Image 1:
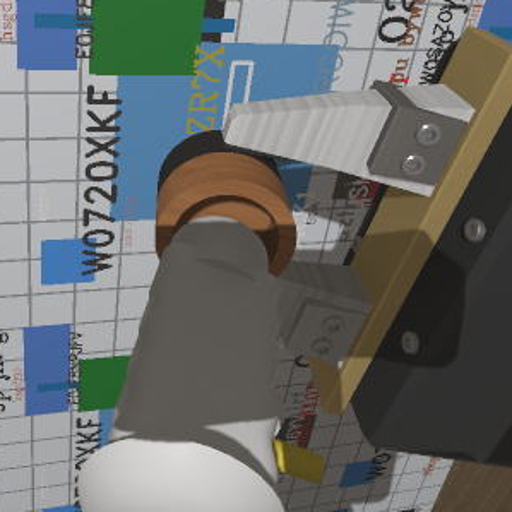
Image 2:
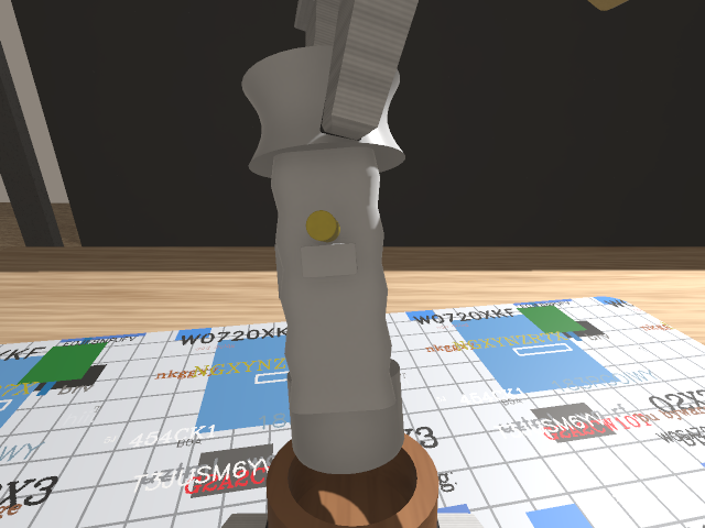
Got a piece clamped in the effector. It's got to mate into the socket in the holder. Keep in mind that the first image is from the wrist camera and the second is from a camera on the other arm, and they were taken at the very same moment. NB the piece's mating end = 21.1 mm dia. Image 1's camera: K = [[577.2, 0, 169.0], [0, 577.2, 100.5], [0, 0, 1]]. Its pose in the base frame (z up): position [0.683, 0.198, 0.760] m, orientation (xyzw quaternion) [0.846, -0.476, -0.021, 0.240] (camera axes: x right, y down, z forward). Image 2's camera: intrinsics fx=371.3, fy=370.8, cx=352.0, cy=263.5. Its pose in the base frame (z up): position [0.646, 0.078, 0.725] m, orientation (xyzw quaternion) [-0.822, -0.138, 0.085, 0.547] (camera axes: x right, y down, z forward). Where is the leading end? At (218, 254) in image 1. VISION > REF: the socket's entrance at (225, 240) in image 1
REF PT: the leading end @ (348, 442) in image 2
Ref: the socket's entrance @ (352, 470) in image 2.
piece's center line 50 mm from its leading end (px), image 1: (181, 491)
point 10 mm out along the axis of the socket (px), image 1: (229, 270)
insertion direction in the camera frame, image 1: [0.01, -0.39, 0.92]
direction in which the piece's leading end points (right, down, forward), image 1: [0.18, -0.42, 0.89]
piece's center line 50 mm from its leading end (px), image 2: (328, 177)
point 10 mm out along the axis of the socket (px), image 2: (352, 421)
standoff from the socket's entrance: 4.5 mm
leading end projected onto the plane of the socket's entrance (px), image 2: (349, 463)
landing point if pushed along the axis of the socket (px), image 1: (217, 241)

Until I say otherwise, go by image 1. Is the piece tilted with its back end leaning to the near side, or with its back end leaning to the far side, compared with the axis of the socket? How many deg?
far side, 1 deg

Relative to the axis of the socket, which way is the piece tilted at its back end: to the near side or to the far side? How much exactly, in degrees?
far side, 1 deg

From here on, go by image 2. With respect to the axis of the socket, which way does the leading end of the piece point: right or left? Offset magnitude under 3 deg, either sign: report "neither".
right
